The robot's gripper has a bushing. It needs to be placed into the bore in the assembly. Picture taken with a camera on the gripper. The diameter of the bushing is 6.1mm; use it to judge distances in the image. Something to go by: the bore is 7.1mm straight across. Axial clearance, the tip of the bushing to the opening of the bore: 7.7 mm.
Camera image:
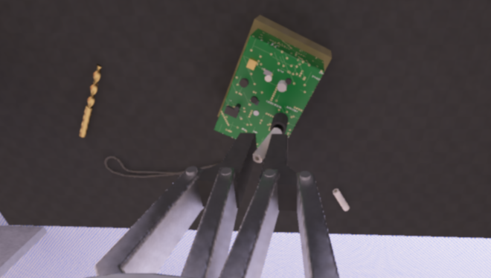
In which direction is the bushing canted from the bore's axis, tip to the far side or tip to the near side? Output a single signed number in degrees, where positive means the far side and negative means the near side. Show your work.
Tip at [277, 132]
20 mm back along its center line: [261, 152]
If it were straight, that would be at [272, 150]
The difference has a component of 6.0 px to the far side
At about 1.53 px/mm, that's 6.0 / 1.53 = 3.9 mm
Its rear end leans asin(3.9 / 20) = 11° that way, so its tip points to the near side
Final answer: -11

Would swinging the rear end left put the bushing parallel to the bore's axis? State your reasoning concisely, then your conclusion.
Tip at [277, 132]
20 mm back along its center line: [261, 152]
If it were straight, that would be at [272, 150]
The difference has a component of 10.6 px left
At about 1.87 px/mm, that's 10.6 / 1.87 = 5.7 mm
Its rear end leans asin(5.7 / 20) = 17° that way, so its tip points right
Final answer: no

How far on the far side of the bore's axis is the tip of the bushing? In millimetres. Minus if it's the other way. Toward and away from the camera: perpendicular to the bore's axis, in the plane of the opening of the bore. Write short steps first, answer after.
Tip at [277, 132], bore at [278, 129]
Gap along the axis ≈ 7.7 mm
Pushed straight in, it lands at [278, 125]
Its miss has a component of 3.4 px to the near side
Scale that way ≈ 1.39 px/mm
Offset = 3.4 / 1.39 = 2.4 mm
Final answer: -2.4

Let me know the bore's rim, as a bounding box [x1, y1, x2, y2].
[272, 124, 283, 134]

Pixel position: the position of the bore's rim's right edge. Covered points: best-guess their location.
[283, 130]

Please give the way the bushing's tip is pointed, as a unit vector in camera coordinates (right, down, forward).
[0.37, -0.54, 0.76]

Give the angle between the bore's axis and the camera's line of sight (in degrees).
31°

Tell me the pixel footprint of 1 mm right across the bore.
1.6
